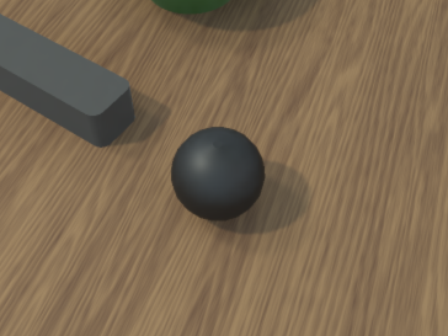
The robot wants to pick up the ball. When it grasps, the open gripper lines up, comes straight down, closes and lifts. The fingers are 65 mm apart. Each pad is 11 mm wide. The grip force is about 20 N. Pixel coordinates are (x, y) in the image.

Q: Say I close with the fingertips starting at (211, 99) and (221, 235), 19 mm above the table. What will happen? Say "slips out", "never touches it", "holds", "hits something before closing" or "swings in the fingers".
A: holds
